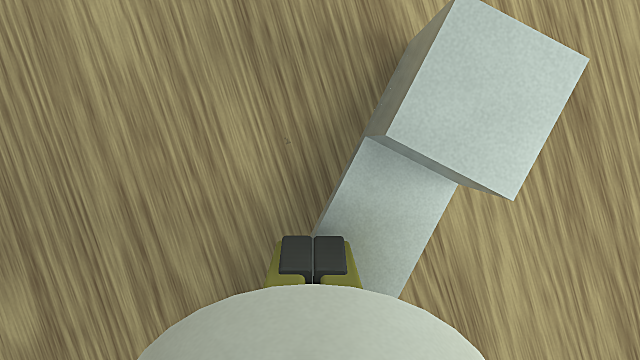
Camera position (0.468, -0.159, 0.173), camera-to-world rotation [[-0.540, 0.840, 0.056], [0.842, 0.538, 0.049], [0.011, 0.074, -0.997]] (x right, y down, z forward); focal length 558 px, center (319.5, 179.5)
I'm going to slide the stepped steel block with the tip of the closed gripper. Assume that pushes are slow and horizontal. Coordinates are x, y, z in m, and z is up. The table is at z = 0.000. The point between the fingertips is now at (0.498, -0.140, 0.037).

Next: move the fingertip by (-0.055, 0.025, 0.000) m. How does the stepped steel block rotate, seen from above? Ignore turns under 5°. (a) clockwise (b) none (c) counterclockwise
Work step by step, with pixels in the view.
The push goes from (312, 282) to (521, 147).
In the view, it goes mostly right.
The center of mass is at (413, 166). Projected to the push's height, it's at (425, 169).
The push's line passes below the center of mass.
Pushing right, below the center of mass, turns it counterclockwise.
Answer: c

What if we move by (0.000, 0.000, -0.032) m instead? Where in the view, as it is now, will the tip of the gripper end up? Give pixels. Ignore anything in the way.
(312, 255)

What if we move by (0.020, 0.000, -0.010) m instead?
(271, 336)

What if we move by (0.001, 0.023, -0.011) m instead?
(382, 321)

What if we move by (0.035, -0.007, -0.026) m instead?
(229, 345)
